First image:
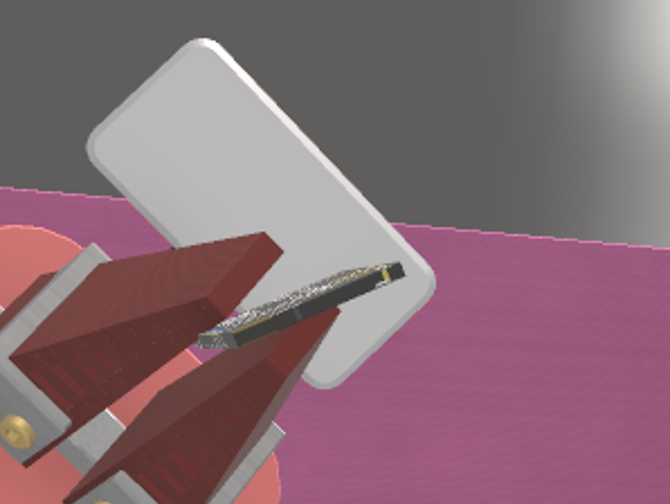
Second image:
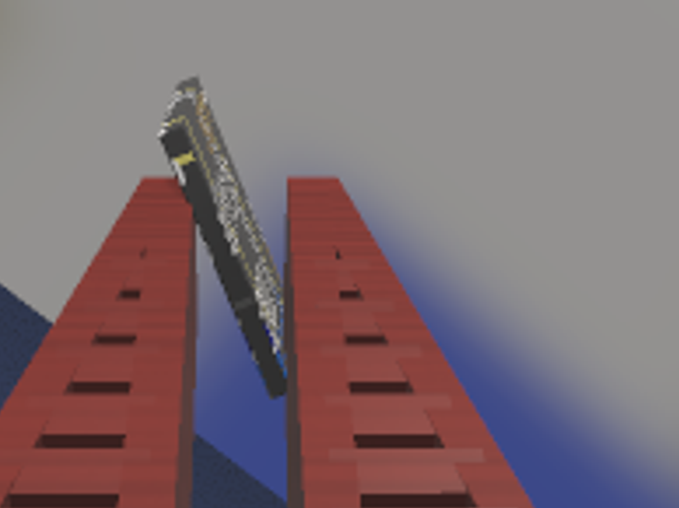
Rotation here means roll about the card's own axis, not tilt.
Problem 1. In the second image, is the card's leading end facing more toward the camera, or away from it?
Away
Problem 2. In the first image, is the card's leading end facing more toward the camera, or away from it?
Toward
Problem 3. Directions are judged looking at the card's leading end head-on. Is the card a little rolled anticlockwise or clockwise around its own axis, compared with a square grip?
Clockwise
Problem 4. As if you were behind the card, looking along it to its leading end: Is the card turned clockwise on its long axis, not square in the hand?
No
